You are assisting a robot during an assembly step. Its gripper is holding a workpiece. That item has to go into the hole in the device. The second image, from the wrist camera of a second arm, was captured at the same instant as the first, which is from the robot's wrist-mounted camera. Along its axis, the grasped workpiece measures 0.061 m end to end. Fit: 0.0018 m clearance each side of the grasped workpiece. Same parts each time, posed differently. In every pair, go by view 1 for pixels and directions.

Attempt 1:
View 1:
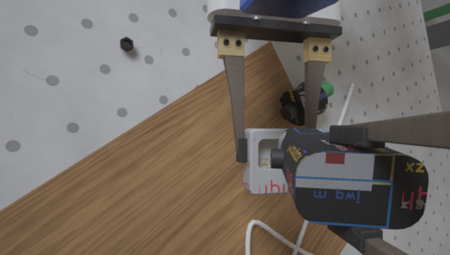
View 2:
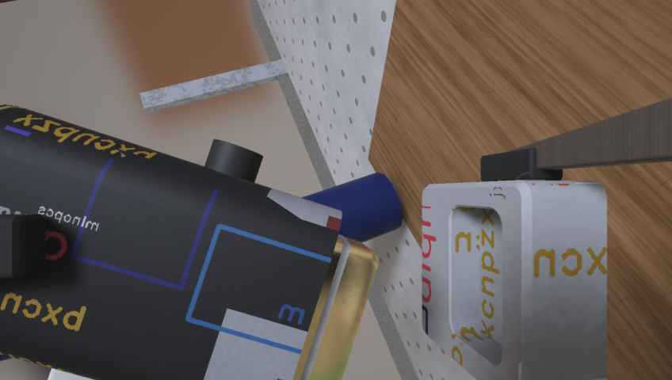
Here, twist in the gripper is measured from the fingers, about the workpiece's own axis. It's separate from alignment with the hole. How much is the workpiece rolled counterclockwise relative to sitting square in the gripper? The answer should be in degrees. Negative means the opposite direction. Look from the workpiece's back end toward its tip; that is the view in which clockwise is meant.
-1
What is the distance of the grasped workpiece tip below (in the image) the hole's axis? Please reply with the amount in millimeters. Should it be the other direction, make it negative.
-8.3
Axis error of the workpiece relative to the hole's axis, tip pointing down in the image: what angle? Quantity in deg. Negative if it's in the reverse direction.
-10
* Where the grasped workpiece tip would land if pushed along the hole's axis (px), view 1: (286, 142)
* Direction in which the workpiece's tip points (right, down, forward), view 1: [0.12, -0.13, 0.98]
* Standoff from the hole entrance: 28.2 mm

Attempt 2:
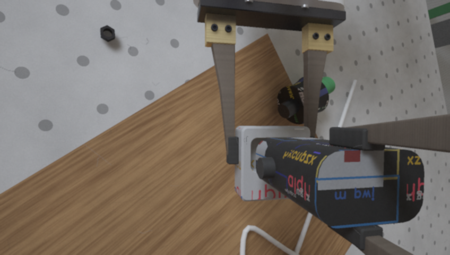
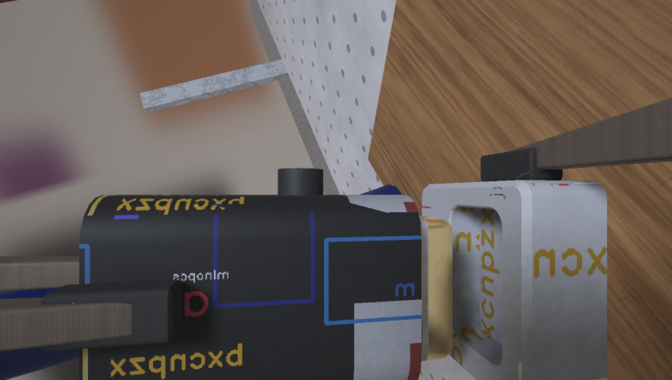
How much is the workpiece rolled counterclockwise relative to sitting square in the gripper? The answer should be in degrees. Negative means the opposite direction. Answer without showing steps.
0
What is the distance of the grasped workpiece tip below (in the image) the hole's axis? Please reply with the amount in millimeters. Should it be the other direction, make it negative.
0.0
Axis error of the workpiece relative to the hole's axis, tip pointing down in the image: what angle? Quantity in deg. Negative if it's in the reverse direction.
0
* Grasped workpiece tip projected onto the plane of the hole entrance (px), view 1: (276, 154)
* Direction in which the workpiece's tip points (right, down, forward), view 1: [-0.20, -0.03, 0.98]
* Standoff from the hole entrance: 8.5 mm
